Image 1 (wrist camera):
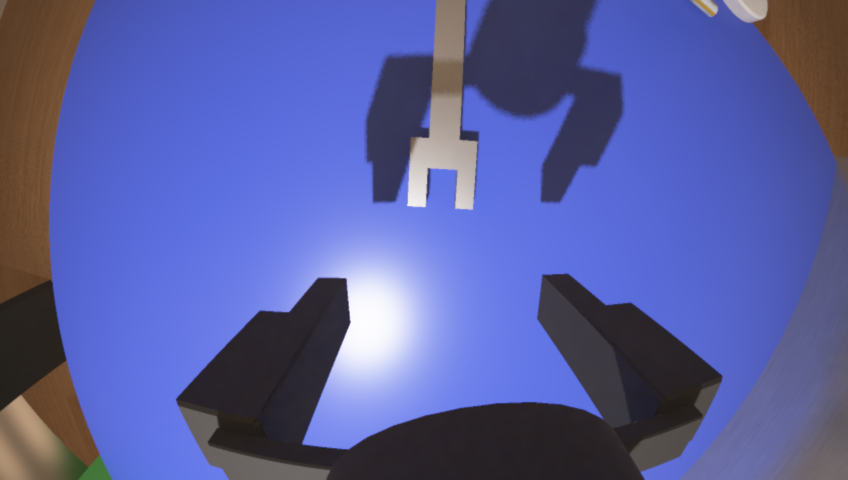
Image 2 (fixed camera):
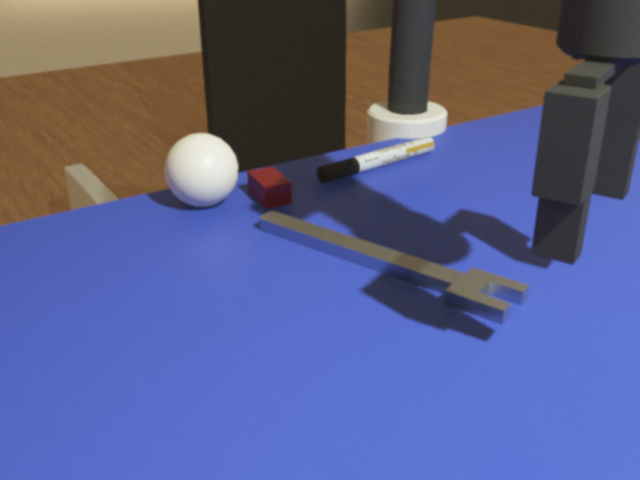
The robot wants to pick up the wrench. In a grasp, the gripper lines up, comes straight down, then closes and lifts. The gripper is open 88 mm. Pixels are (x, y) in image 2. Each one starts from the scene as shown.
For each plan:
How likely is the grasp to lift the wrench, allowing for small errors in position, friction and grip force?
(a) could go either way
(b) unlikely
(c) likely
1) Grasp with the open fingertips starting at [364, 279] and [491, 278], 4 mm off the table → b
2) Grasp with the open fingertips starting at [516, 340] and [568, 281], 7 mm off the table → b
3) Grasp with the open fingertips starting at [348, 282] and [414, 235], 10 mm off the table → a
